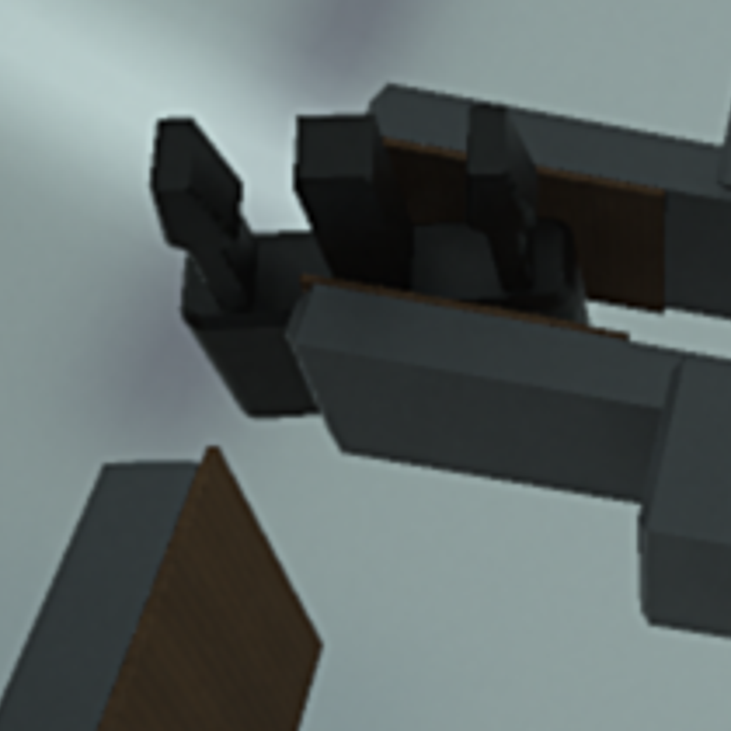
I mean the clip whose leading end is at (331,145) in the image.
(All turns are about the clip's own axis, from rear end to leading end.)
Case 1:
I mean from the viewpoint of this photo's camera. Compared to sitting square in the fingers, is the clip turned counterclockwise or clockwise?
counterclockwise

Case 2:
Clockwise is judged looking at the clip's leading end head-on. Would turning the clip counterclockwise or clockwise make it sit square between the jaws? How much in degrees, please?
clockwise, 14.4°

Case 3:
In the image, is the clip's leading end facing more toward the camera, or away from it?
toward

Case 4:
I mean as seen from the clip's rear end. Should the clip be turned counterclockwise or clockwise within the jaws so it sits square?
counterclockwise

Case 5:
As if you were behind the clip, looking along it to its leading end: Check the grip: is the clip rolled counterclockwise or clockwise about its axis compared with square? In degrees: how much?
clockwise, 14.4°
